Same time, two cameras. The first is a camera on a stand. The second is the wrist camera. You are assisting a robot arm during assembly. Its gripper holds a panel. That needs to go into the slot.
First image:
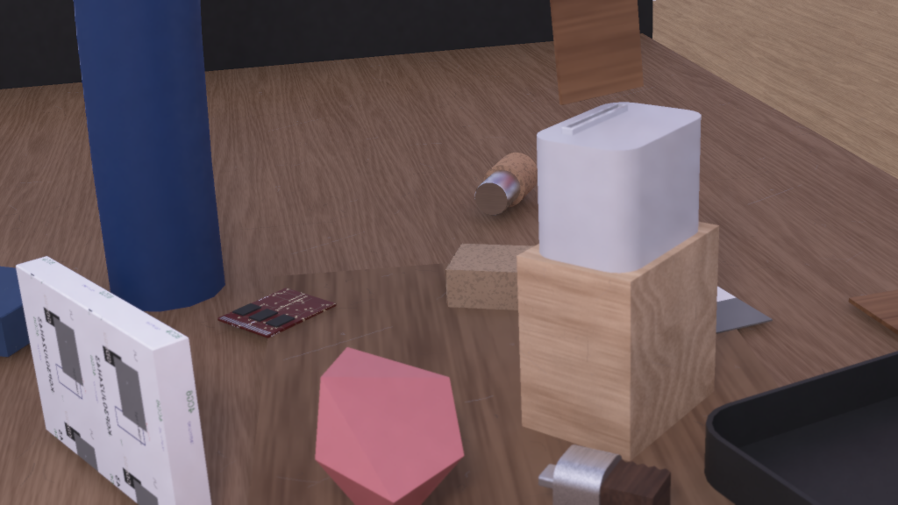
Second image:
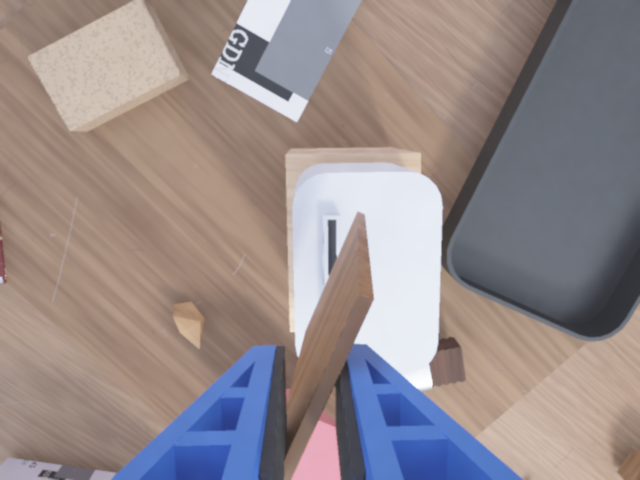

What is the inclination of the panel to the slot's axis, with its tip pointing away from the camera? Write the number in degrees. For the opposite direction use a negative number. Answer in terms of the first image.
-3

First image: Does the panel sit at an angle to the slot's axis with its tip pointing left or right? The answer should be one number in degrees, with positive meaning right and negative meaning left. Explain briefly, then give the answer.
Tip at [602, 95]
30 mm back along its center line: [596, 26]
If it were straight, that would be at [601, 27]
The difference has a component of 5.4 px left
At about 2.35 px/mm, that's 5.4 / 2.35 = 2.3 mm
Its rear end leans asin(2.3 / 30) = 4° that way, so its tip points right
Answer: 4

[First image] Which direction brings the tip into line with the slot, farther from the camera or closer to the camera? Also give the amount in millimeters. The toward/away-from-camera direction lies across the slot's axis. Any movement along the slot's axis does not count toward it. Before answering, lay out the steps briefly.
The first image: tip at [602, 95], slot at [595, 115]
The second image: tip at [334, 273], slot at [332, 283]
Let g be the gap along the axis, d the offset away from the first image's camera, and s the offset to the right in the first image
s ≈ 3.0 mm
In the first image it looks 8.6 mm out along the axis: 0.97 g + 0.26 d = 8.6
In the second image it looks -2.8 mm out along the axis: 0.28 g - 0.88 d - 0.37 s = -2.8
Solving: g = 7.7 mm, d = 4.4 mm
Answer: closer, 4.4 mm

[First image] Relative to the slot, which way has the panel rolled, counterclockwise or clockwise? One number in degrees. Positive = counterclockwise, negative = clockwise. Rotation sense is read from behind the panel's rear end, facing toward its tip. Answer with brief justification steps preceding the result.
Across its tip, its midline runs from [561, 105] to [641, 86]
Matched to the slot, that would run from [575, 106] to [627, 85]
So it's rolled about 23° clockwise
Answer: -23

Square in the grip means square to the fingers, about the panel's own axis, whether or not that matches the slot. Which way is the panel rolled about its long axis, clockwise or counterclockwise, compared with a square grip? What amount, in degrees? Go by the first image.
clockwise, 23 degrees
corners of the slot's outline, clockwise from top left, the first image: [565, 126], [618, 103], [623, 104], [571, 127]
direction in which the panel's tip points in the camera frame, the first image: [0.12, 0.94, 0.30]
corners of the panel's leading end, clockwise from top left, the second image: [357, 210], [365, 214], [312, 333], [305, 330]
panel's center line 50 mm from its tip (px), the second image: [325, 331]
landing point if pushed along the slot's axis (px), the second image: [333, 267]
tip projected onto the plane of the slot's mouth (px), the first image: [602, 112]
